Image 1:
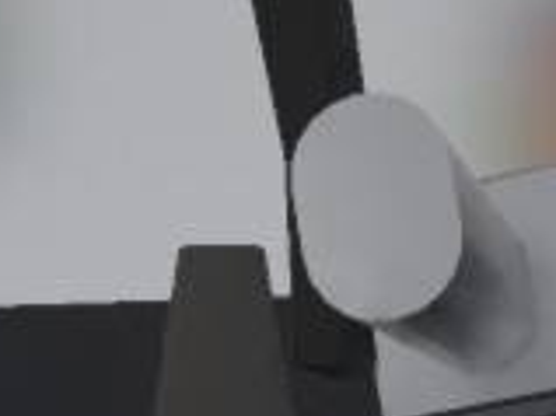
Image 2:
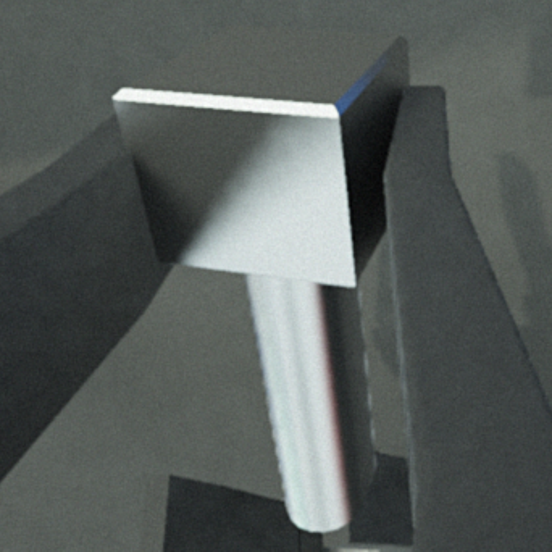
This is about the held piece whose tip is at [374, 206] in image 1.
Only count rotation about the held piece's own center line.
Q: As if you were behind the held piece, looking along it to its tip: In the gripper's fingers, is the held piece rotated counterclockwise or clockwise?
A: clockwise
